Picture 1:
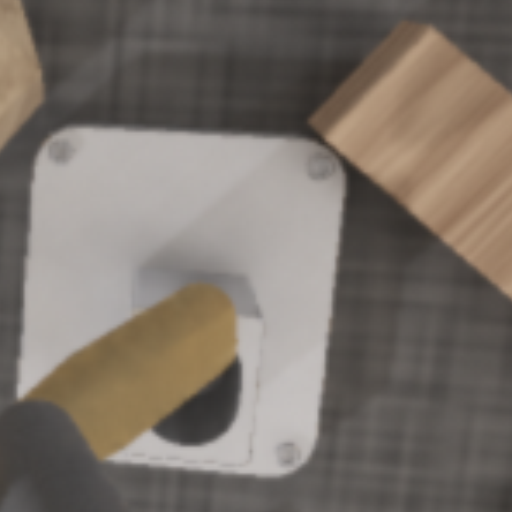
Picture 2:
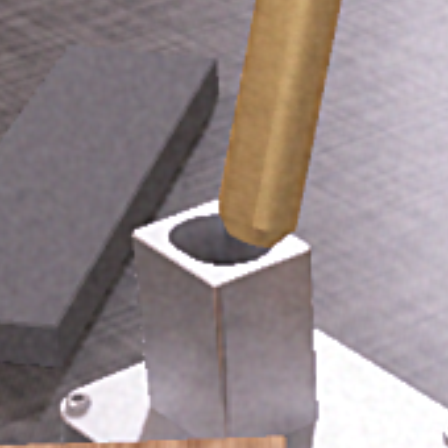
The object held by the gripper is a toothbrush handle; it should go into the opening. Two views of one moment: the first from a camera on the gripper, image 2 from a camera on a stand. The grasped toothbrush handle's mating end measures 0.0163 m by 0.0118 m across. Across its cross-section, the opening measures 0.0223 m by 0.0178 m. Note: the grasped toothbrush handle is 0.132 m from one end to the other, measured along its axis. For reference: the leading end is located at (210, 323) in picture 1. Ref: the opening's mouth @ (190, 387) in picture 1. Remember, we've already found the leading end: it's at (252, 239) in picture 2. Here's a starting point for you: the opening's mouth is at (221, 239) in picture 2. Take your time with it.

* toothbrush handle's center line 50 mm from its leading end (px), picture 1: (104, 396)
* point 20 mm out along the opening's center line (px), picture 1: (192, 417)
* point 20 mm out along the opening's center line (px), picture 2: (213, 145)
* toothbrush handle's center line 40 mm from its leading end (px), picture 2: (292, 31)
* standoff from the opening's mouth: 6 mm
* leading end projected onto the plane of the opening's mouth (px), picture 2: (254, 268)
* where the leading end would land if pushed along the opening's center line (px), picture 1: (209, 316)
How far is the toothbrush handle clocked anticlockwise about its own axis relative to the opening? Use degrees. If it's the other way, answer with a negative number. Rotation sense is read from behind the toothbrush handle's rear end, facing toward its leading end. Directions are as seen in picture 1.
+9
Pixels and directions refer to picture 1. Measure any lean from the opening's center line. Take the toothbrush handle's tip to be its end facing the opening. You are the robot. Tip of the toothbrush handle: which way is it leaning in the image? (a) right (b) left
a
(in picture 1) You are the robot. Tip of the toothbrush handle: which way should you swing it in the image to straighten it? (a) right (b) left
b
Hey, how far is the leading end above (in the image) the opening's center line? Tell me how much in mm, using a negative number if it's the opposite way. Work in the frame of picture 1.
+13
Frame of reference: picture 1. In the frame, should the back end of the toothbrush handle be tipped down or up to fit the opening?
up
